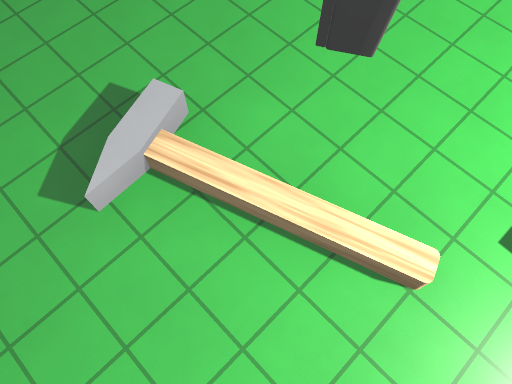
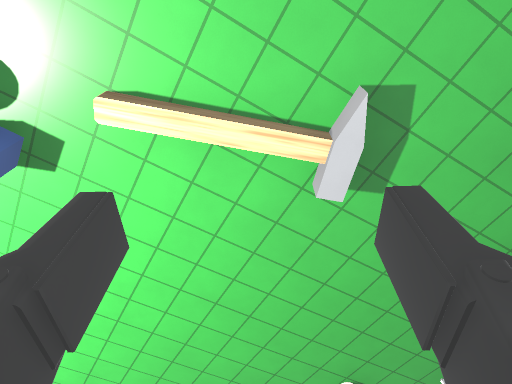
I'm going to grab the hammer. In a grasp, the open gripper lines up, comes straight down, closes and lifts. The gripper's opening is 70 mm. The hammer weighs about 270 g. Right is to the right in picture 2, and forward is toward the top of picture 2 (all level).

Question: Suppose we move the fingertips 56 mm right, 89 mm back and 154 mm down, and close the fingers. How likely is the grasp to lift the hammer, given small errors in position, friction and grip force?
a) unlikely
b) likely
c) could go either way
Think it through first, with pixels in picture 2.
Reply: Open fingertips: (281, 198) and (367, 196)
Their height above the table: 12 mm
Way in: clear.
The fingers overlap it by 10 mm from their tips.
Width at the pads: 22 mm
Once gripped, the pads press on it about 5° from head-on.
Weight: about 270 g
Center of mass: (325, 152), 35 mm horizontally from the middle of where it's gripped
The pads can hold that.
Answer: b

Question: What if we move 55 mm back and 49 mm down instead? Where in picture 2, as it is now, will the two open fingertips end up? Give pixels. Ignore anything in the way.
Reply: (182, 252) and (325, 250)

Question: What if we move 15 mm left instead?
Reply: (68, 220) and (323, 216)

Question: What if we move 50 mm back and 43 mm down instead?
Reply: (178, 252) and (329, 250)

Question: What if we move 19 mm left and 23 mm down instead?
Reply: (90, 180) and (299, 176)

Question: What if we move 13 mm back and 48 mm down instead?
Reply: (169, 179) and (337, 176)

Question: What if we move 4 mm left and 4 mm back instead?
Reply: (111, 232) and (361, 228)

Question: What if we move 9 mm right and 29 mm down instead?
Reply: (178, 172) and (379, 168)
